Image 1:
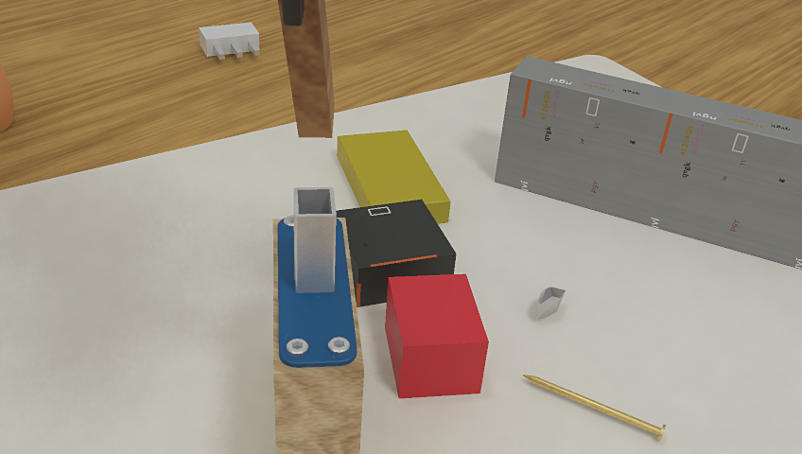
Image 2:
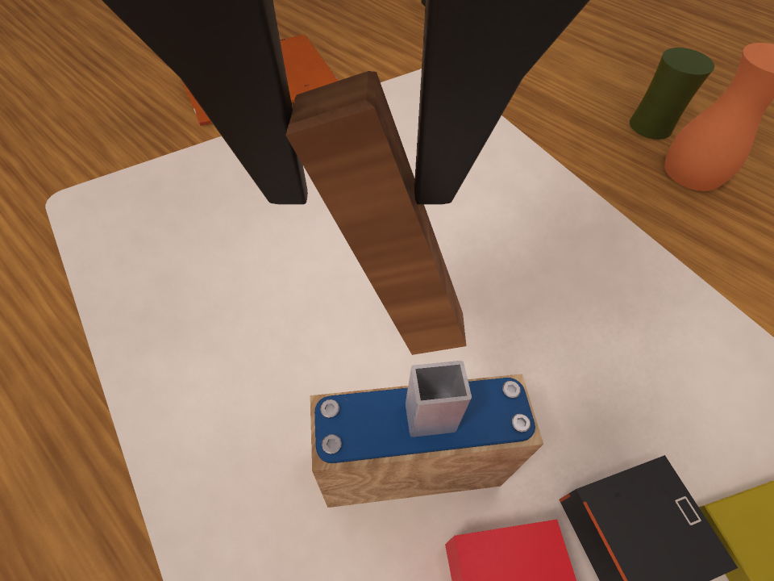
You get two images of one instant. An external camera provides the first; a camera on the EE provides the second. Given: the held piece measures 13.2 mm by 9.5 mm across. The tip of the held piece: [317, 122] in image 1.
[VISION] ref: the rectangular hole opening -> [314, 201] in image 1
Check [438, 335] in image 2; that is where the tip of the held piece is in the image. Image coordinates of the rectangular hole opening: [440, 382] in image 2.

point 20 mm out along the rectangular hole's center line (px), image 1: [314, 145]
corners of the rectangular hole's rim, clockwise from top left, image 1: [297, 189], [329, 189], [332, 213], [298, 214]
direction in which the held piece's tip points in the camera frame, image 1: [0.01, 0.57, 0.82]
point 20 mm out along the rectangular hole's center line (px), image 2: [450, 351]
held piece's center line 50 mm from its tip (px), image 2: [366, 178]
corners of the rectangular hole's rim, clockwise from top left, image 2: [415, 368], [460, 364], [467, 395], [420, 400]
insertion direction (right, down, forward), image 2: [-0.03, 0.56, 0.83]
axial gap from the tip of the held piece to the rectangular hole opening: 30.0 mm
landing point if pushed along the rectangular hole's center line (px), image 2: [426, 385]
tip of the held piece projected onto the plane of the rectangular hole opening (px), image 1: [316, 209]
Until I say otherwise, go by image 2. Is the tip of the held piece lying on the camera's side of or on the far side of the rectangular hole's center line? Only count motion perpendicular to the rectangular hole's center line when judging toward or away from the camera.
camera's side
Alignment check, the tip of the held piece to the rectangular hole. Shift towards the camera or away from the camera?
away
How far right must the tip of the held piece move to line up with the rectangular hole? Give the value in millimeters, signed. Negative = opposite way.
3.8
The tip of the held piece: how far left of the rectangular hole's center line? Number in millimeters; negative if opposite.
3.8
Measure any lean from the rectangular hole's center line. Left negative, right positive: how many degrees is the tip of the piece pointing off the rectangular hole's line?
20°
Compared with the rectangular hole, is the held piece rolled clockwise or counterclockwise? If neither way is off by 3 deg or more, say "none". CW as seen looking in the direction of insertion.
clockwise
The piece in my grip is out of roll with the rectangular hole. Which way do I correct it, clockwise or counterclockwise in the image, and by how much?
Counterclockwise, by 7°.
